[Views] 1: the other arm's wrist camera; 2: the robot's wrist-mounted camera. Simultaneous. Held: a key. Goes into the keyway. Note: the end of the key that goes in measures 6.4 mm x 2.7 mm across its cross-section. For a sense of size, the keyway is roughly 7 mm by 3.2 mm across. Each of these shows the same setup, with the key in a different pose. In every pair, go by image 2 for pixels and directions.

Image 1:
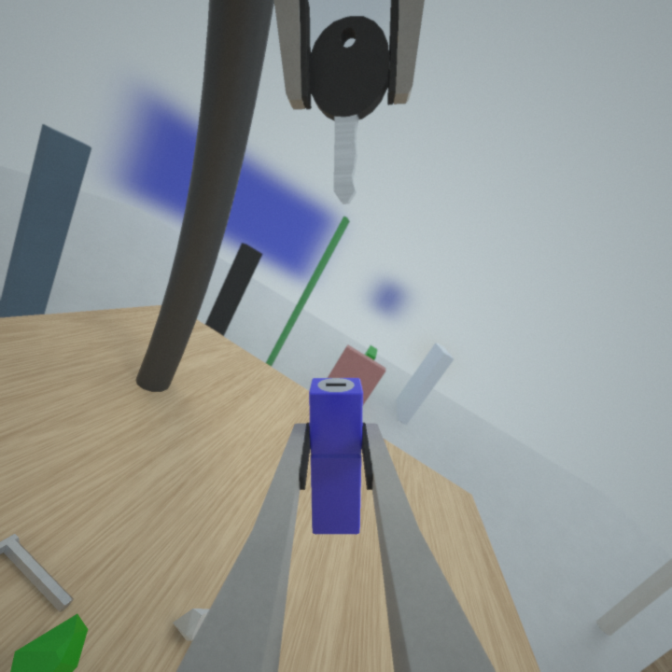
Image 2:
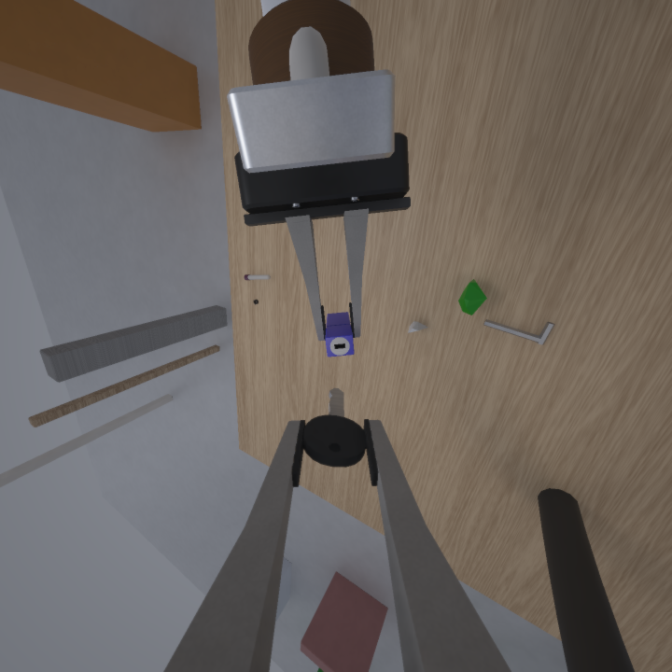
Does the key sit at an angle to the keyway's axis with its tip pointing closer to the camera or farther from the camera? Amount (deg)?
1° farther
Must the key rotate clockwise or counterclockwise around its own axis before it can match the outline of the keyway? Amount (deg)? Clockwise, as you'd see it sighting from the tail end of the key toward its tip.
14° counterclockwise
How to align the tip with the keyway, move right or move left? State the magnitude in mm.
2.8 mm right
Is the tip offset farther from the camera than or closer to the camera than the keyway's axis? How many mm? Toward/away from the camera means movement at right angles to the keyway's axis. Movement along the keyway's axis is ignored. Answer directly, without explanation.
2.2 mm closer
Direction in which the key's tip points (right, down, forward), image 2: [0.01, -0.33, 0.94]

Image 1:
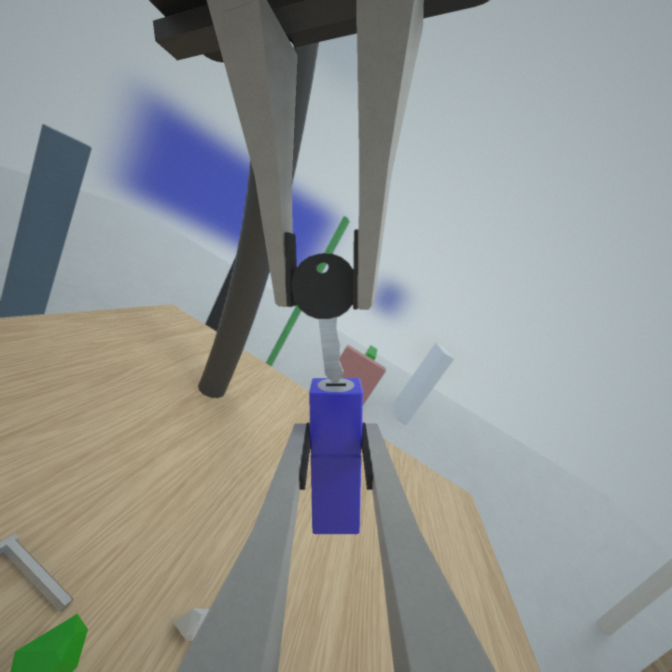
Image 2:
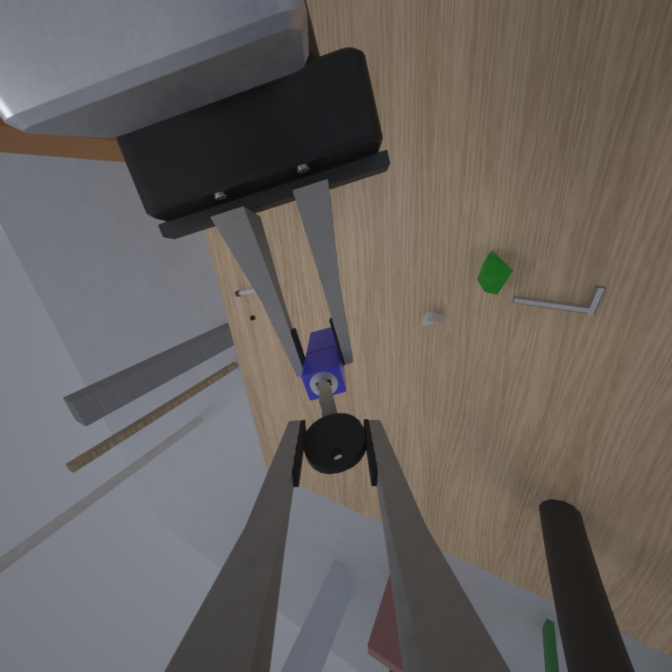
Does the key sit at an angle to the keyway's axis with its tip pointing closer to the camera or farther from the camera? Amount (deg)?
8° closer
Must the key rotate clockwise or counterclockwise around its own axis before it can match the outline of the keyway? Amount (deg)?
2° counterclockwise
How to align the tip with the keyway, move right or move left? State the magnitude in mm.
0.6 mm right
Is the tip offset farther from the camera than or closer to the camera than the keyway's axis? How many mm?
1.7 mm closer
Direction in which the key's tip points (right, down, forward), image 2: [-0.17, -0.48, 0.86]

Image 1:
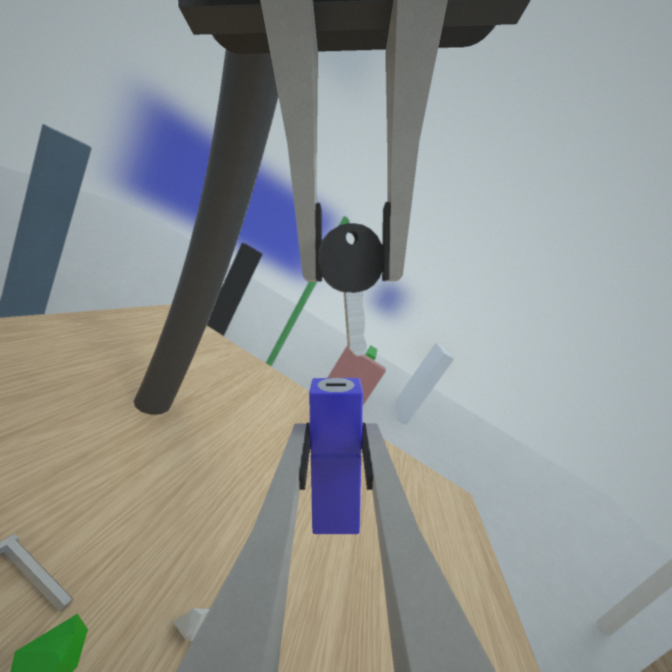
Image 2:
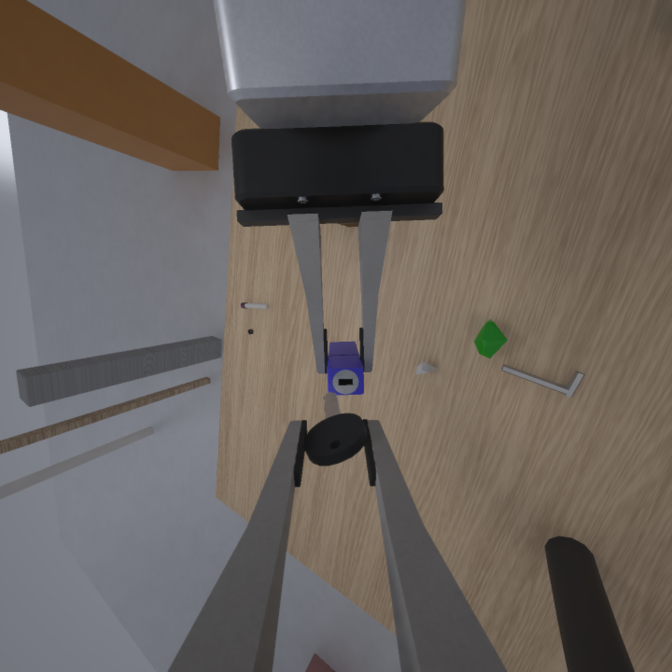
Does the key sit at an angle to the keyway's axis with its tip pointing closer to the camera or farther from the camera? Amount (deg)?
2° closer
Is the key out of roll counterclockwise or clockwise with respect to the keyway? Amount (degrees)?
18° counterclockwise
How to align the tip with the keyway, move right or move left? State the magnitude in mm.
7.6 mm right
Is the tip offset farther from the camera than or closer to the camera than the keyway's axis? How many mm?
2.2 mm farther
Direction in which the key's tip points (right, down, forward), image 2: [-0.08, -0.24, 0.97]

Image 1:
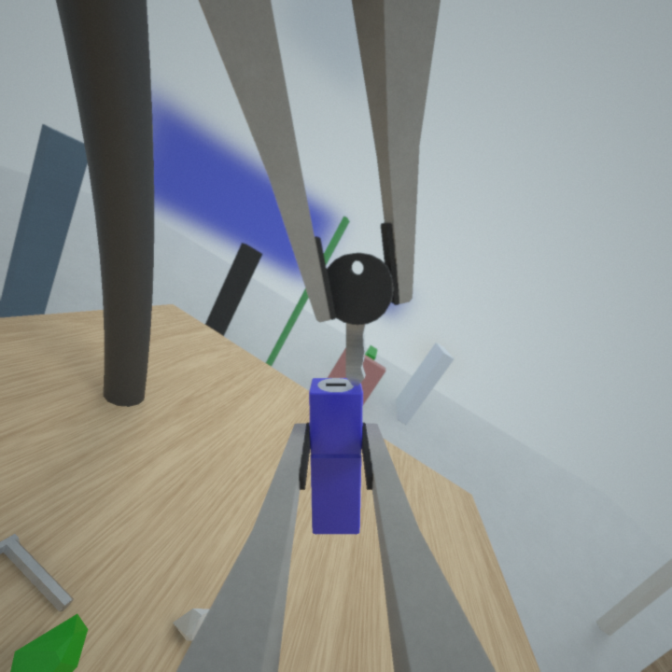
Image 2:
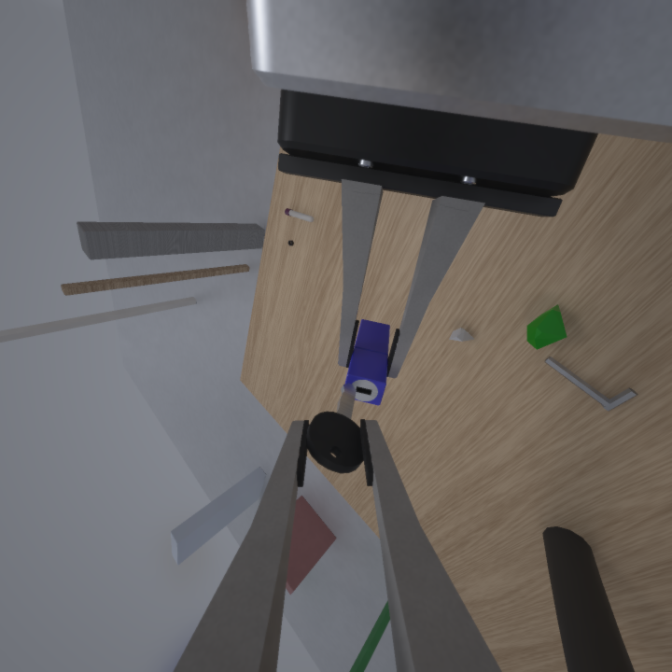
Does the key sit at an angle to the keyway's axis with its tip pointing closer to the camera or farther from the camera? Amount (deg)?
4° farther
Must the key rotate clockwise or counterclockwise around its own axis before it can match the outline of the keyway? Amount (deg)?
15° counterclockwise
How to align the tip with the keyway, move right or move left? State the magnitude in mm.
6.7 mm right
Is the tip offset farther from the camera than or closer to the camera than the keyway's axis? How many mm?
1.8 mm closer
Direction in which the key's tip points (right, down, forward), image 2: [0.17, -0.43, 0.89]

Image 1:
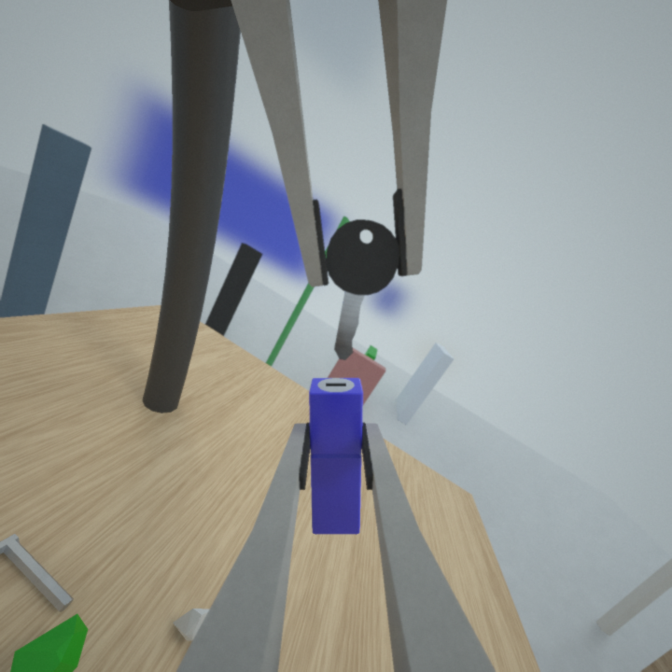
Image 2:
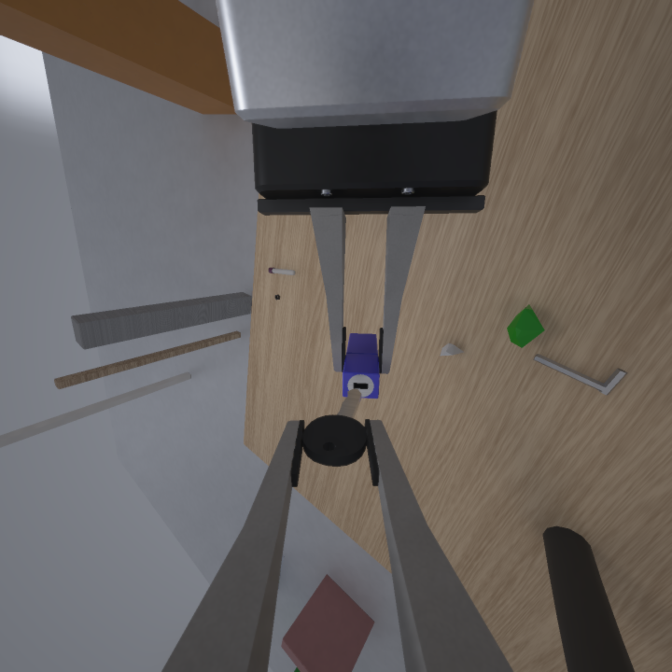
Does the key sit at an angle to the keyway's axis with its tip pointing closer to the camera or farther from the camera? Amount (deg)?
1° farther
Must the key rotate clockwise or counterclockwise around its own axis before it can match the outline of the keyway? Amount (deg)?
0°
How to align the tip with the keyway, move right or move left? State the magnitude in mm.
2.1 mm right
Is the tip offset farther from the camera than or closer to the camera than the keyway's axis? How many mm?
3.0 mm closer
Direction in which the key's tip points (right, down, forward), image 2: [0.29, -0.32, 0.90]

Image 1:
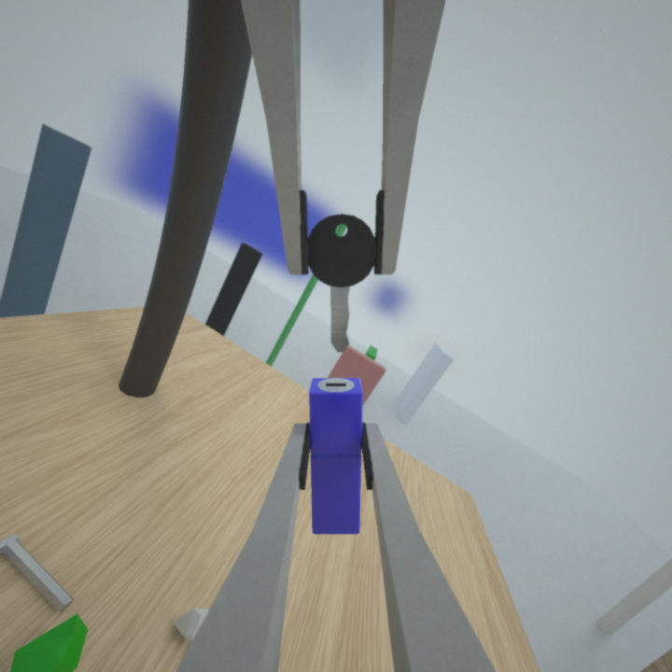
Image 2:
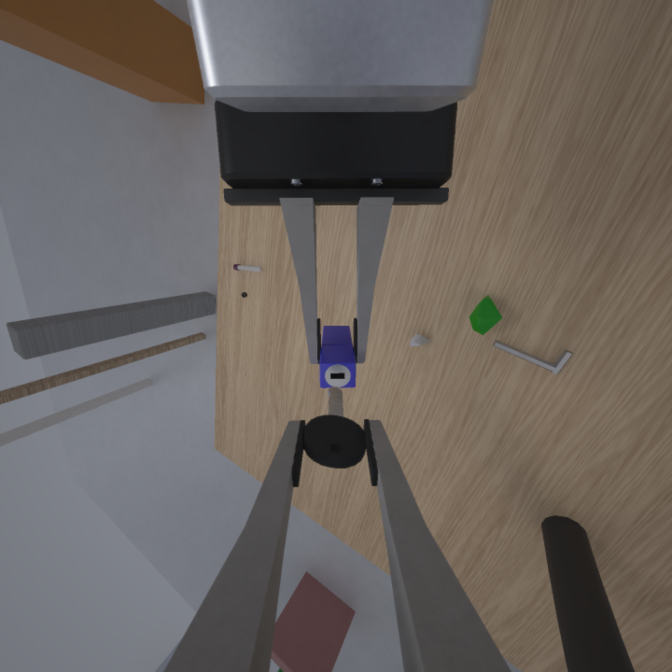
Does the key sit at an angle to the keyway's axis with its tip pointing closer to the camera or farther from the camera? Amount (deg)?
0°
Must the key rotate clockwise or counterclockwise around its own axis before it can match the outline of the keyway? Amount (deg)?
9° counterclockwise
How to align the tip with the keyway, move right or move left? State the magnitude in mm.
1.7 mm right
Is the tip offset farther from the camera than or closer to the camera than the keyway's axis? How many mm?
0.0 mm
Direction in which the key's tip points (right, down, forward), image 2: [-0.01, -0.36, 0.93]
